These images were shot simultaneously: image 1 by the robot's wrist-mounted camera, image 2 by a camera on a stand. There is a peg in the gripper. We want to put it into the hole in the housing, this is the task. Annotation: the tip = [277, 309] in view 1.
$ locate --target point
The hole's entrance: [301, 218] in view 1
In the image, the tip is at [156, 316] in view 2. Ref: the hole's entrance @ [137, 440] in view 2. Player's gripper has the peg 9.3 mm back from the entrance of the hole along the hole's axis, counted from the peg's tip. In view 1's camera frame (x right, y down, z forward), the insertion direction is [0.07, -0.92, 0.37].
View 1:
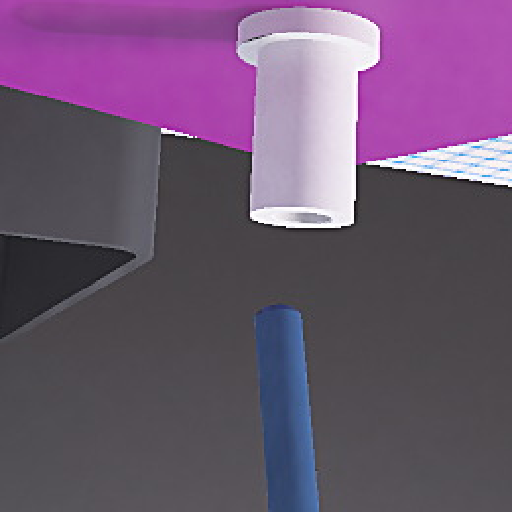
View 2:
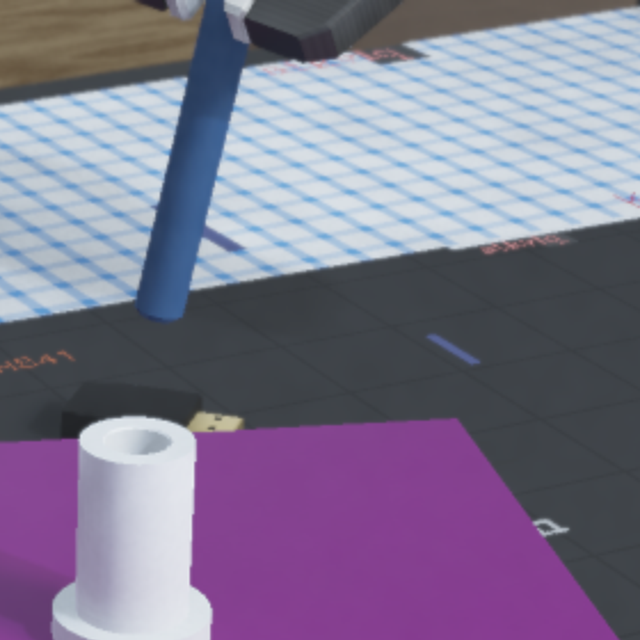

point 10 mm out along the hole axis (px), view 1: [297, 326]
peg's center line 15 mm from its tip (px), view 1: [291, 484]
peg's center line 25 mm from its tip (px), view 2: [225, 30]
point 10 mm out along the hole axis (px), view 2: [141, 330]
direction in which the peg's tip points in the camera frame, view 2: [-0.19, 0.89, 0.41]
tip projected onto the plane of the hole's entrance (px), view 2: [153, 417]
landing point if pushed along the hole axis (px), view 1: [281, 206]
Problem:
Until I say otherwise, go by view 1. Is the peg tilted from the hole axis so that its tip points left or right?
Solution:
left
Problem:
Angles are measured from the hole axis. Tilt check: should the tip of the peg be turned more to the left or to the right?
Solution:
right
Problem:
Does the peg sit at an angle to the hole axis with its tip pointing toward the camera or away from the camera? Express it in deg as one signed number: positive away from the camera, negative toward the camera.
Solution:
9
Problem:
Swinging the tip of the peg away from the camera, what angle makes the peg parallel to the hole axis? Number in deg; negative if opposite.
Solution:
-9
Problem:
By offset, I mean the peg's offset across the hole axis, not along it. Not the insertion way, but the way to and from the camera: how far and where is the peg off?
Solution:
4.8 mm too close to the camera
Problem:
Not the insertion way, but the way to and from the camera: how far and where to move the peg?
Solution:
4.8 mm farther from the camera
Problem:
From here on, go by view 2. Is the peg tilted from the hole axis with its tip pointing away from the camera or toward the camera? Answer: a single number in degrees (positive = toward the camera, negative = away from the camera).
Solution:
3
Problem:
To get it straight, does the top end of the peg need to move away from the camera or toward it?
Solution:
Toward
